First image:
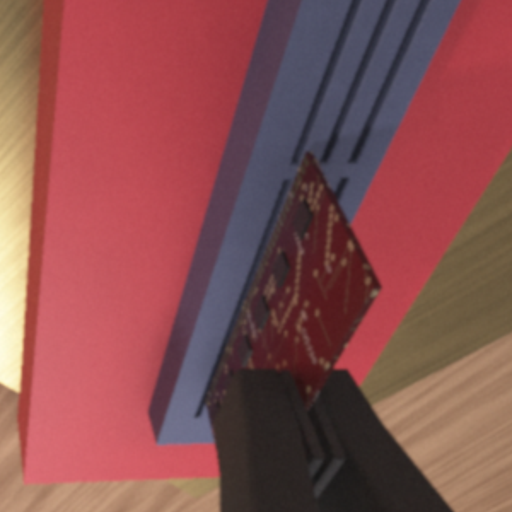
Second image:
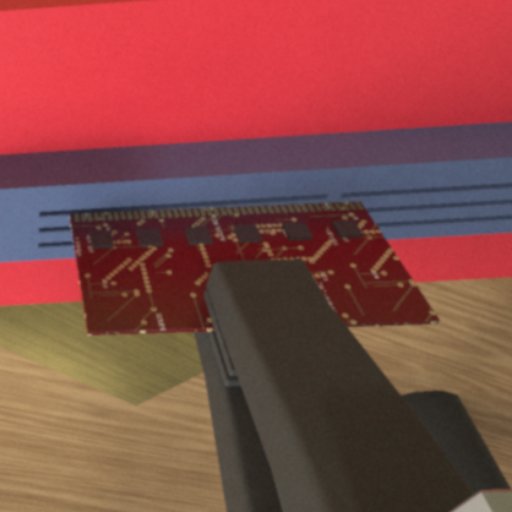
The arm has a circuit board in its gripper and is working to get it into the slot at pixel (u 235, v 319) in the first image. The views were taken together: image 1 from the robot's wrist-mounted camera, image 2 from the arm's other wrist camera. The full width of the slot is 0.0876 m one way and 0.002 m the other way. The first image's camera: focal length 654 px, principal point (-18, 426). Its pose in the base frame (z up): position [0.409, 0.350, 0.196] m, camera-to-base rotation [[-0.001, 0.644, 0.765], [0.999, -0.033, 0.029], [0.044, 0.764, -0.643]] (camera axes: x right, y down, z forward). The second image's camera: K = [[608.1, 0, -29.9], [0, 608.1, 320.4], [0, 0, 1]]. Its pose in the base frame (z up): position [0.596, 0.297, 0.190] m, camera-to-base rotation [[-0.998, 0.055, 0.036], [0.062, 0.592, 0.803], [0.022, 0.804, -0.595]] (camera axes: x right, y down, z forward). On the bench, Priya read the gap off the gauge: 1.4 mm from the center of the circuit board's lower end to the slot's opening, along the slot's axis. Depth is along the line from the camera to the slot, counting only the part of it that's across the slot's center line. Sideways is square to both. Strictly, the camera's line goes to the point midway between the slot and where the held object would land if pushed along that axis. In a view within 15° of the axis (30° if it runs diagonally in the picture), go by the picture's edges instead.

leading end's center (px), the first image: (248, 298)
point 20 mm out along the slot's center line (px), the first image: (256, 367)
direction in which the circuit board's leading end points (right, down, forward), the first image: [0.04, -0.78, 0.62]
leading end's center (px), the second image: (212, 209)
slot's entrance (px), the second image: (183, 206)
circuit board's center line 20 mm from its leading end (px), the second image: (230, 253)
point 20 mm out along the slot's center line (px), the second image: (198, 254)
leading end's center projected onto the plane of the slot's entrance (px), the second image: (211, 206)
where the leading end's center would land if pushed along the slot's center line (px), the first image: (247, 295)

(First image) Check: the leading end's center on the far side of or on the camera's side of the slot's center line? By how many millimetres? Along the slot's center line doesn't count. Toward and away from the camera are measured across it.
camera's side, 6.9 mm

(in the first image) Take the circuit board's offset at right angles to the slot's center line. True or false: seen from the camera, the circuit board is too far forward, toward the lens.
True

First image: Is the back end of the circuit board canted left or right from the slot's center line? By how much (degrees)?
left, 5.1 degrees

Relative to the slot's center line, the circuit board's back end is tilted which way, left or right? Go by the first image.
left
